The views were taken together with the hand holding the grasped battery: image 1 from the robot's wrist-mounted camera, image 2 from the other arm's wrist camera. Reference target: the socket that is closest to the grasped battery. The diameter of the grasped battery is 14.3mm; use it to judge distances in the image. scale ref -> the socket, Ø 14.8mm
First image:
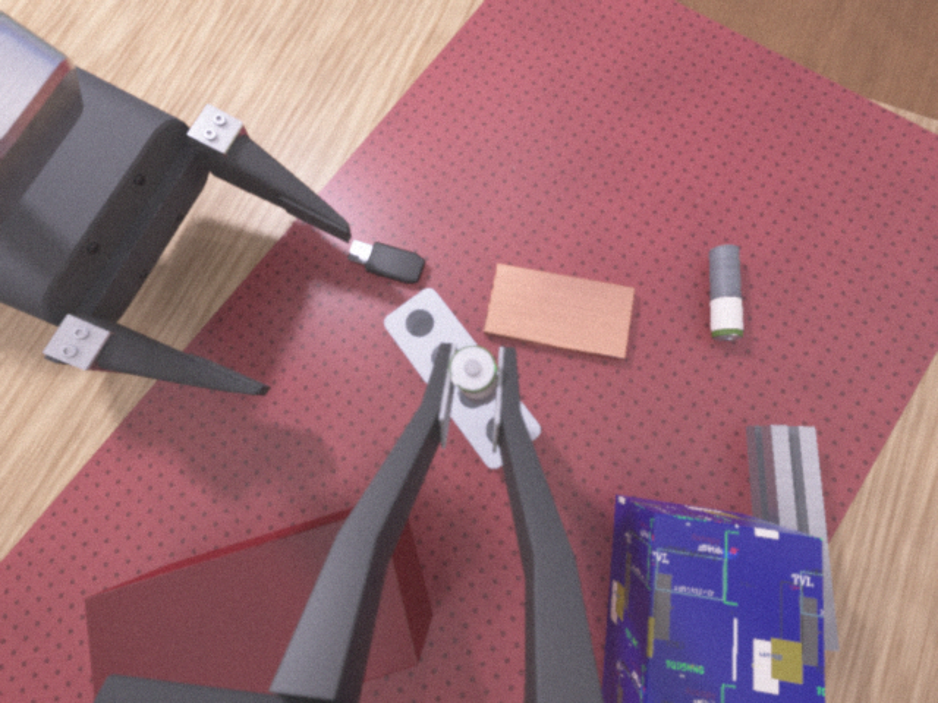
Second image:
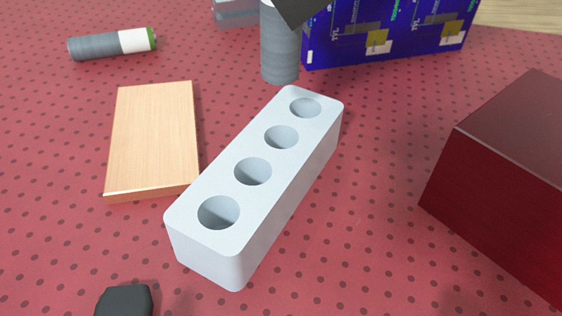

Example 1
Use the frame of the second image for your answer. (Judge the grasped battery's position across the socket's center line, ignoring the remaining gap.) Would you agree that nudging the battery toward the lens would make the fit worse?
No

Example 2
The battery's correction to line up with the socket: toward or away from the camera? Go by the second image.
Toward

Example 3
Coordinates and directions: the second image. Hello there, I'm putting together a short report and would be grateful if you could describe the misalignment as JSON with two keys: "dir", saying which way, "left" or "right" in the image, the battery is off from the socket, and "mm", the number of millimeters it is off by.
{"dir": "left", "mm": 1.4}
